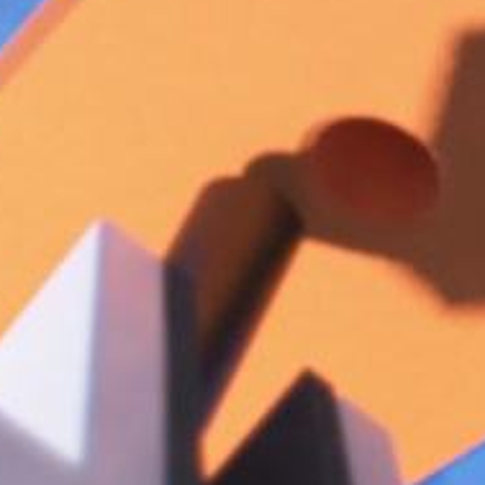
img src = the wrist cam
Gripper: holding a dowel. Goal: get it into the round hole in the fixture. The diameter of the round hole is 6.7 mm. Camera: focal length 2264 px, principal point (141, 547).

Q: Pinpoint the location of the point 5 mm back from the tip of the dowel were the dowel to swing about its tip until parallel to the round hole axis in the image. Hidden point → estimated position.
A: (214, 286)
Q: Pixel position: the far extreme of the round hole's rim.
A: (349, 219)
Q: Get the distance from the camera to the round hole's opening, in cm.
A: 11.4 cm
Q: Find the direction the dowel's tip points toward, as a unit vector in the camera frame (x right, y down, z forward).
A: [0.38, -0.74, 0.55]
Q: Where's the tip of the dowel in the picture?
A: (249, 220)
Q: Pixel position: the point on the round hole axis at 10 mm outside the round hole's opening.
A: (305, 314)
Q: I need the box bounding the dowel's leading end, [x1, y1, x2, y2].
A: [194, 174, 305, 264]
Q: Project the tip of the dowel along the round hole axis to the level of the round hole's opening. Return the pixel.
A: (265, 188)
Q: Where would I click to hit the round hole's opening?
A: (371, 177)
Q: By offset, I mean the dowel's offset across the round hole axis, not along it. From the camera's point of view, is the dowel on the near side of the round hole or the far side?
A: The far side.
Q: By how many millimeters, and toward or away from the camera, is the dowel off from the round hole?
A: 4.0 mm away from the camera.
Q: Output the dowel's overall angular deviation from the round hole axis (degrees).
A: 1.0 degrees
